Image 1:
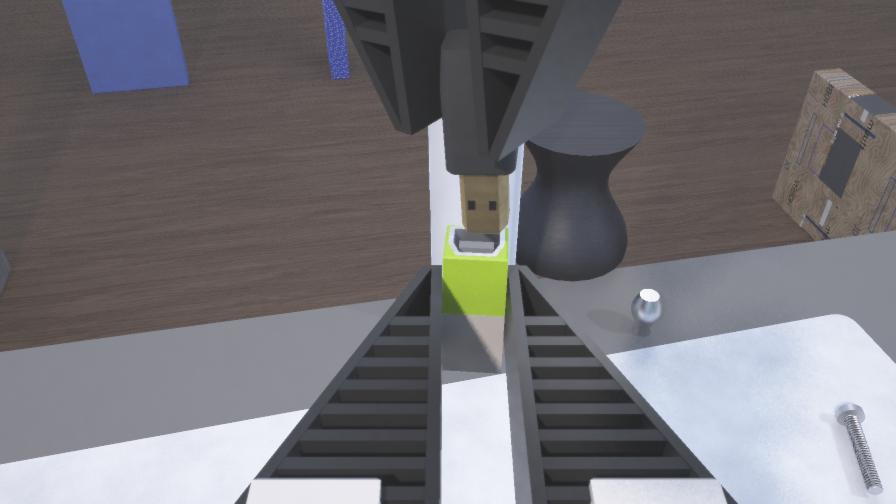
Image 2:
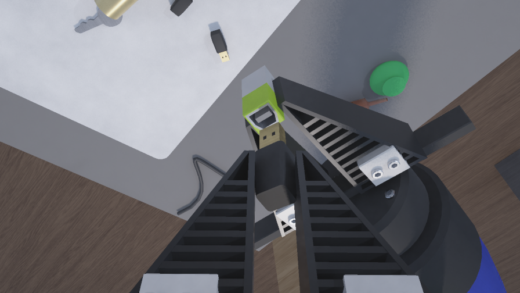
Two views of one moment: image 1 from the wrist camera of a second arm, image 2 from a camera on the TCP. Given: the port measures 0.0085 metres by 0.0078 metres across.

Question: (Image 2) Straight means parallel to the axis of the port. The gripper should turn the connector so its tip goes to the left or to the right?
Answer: So the tip goes to the left.
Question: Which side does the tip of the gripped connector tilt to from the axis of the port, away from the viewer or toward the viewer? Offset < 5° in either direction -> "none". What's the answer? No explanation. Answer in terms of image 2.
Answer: none
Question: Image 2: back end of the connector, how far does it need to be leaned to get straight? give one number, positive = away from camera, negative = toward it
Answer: -2.5°
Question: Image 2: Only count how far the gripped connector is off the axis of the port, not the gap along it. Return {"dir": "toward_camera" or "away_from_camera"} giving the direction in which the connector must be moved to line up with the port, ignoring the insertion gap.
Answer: {"dir": "toward_camera"}
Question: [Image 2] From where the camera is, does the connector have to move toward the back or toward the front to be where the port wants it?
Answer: front
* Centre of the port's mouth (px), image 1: (476, 241)
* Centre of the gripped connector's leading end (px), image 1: (485, 222)
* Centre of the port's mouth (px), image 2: (263, 118)
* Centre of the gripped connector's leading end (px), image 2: (273, 132)
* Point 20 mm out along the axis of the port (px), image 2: (267, 151)
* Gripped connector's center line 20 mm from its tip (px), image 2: (275, 170)
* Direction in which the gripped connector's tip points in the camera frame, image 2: [0.00, -0.65, 0.76]
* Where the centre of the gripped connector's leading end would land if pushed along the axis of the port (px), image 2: (272, 122)
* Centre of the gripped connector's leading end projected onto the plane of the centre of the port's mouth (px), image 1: (484, 252)
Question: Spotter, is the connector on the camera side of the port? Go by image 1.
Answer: Yes
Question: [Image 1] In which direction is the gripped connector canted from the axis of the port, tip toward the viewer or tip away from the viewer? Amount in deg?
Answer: 0.6° away
